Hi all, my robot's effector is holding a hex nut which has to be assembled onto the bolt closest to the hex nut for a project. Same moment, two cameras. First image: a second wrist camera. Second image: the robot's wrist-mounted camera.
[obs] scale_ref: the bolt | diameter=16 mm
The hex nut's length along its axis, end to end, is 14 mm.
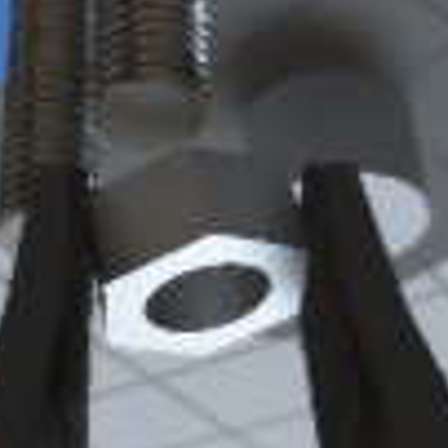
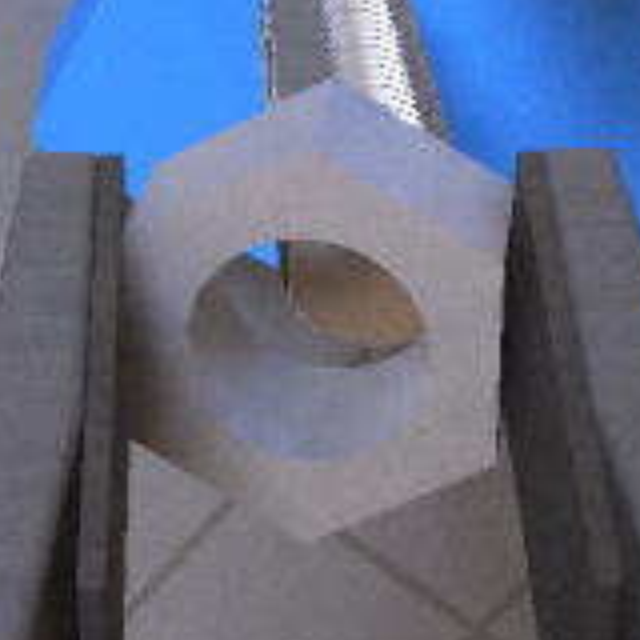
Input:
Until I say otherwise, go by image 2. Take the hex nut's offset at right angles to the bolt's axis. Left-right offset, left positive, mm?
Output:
3.5 mm
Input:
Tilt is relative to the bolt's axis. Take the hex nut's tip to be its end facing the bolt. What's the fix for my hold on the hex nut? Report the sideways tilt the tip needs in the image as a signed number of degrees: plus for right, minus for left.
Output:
-10°
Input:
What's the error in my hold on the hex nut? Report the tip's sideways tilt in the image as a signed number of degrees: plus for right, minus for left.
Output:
10°
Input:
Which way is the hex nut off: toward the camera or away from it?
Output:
Toward the camera, 5.5 mm.
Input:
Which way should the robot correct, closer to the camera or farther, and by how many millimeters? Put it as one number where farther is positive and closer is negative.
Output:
+5.5 mm
